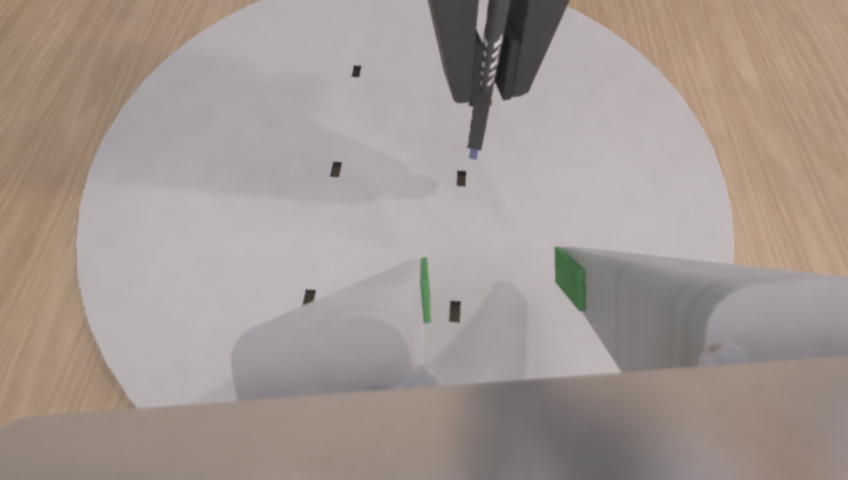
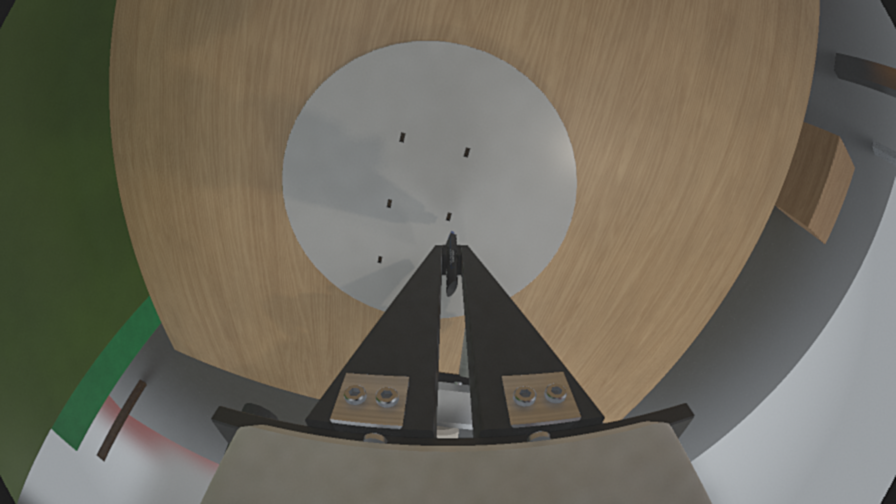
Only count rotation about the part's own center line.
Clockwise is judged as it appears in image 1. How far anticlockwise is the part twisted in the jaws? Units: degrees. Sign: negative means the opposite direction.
-22
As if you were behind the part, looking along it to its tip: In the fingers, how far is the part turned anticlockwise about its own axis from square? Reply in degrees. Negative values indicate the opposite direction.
-22
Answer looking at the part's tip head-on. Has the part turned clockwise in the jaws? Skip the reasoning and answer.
no
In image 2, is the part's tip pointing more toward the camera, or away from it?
away
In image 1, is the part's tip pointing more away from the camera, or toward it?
away
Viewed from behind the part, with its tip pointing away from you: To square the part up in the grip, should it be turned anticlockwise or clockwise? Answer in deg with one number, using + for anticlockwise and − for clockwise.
22
